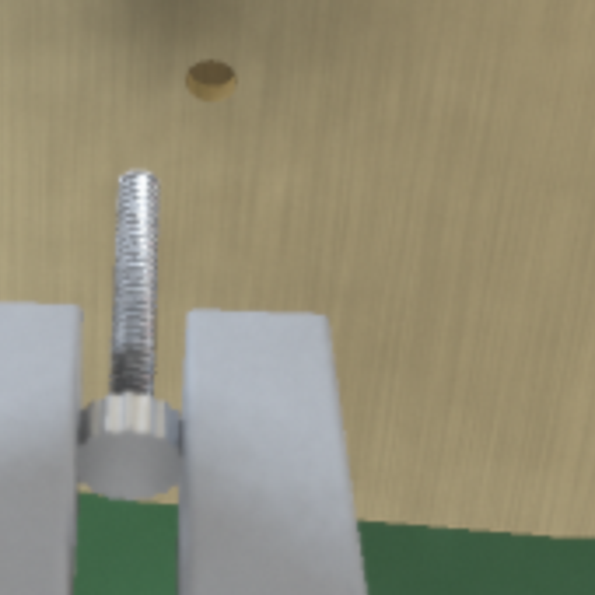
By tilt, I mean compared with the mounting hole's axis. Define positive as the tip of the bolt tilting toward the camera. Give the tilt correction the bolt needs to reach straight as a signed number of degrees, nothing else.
-6
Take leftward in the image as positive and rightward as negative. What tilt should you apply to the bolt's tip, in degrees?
-3°
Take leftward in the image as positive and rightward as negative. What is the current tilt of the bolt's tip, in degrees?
3°
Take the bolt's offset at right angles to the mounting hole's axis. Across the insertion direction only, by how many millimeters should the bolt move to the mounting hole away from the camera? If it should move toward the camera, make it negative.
-3.5 mm
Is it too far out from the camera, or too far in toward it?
Too far out from the camera, 3.5 mm.
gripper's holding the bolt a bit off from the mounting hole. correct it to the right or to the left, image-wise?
to the right
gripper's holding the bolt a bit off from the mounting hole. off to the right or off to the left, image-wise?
to the left
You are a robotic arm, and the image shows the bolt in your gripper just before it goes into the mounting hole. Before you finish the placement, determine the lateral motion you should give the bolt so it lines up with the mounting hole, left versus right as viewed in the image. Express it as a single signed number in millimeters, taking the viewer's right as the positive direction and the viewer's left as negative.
+4.5 mm
